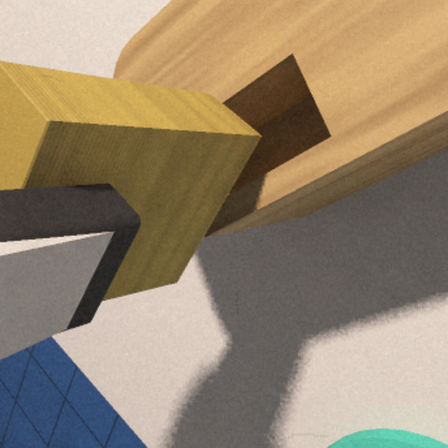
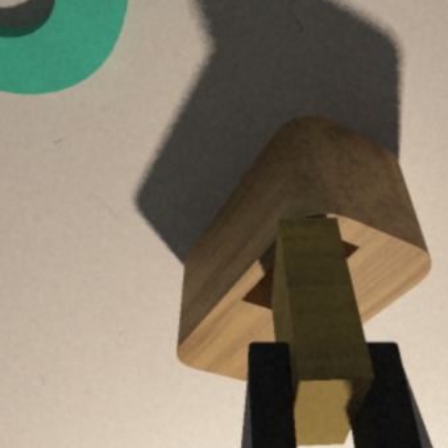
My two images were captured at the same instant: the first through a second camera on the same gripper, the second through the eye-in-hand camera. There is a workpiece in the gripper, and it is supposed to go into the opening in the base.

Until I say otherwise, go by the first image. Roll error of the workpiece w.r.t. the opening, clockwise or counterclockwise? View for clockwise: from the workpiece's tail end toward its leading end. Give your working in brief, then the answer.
Across its leading end, its midline runs from (158, 258) to (236, 114)
Matched to the opening, that would run from (139, 224) to (261, 150)
So it's rolled about 28° counterclockwise
Answer: counterclockwise
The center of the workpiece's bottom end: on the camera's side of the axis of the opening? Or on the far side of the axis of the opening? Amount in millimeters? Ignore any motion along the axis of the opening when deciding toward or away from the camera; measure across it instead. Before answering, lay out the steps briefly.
The first image: leading end at (194, 191), opening at (233, 143)
The second image: leading end at (300, 263), opening at (296, 275)
Let g be the gap along the axis, d the offset away from the first image's camera, and s the offset downward in the first image
s ≈ 8.8 mm
In the first image it looks 7.3 mm out along the axis: 0.59 g + 0.81 d - 0.06 s = 7.3
In the second image it looks -3.1 mm out along the axis: 0.79 g - 0.3 d - 0.53 s = -3.1
Solving: g = 4.4 mm, d = 6.4 mm
Answer: 6.4 mm to the far side
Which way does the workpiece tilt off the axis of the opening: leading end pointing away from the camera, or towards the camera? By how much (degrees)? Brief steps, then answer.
Leading end at (194, 191)
10 mm back along its center line: (157, 193)
If it were straight, that would be at (158, 194)
The difference has a component of 1.2 px away from the camera
At about 4.04 px/mm, that's 1.2 / 4.04 = 0.3 mm
Its tail end leans asin(0.3 / 10) = 2° that way, so its leading end points towards the camera
Answer: 2° towards
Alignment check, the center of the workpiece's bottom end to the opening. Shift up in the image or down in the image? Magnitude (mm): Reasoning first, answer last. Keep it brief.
Leading end at (194, 191), opening at (233, 143)
Gap along the axis ≈ 4.4 mm
Pushed straight in, it lands at (208, 189)
Its miss has a component of 44.9 px down in the image
Scale that way ≈ 5.11 px/mm
Offset = 44.9 / 5.11 = 8.8 mm
Answer: 8.8 mm up
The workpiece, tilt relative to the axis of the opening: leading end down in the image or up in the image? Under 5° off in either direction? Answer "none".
none
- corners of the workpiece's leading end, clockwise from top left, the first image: (212, 94), (262, 136), (178, 282), (139, 236)
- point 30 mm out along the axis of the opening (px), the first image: (113, 141)
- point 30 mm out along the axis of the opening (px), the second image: (305, 370)
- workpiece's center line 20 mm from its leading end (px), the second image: (310, 327)
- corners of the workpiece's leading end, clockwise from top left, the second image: (278, 218), (336, 216), (318, 299), (271, 301)
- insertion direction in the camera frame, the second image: [0.00, -0.76, 0.65]
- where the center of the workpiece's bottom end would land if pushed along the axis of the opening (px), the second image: (299, 250)
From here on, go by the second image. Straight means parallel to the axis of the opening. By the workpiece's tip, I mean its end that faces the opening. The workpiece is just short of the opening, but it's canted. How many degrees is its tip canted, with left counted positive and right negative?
+2°
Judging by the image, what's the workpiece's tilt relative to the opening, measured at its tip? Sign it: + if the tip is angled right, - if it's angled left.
-2°
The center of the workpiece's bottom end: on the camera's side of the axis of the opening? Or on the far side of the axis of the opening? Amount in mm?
10.8 mm to the camera's side
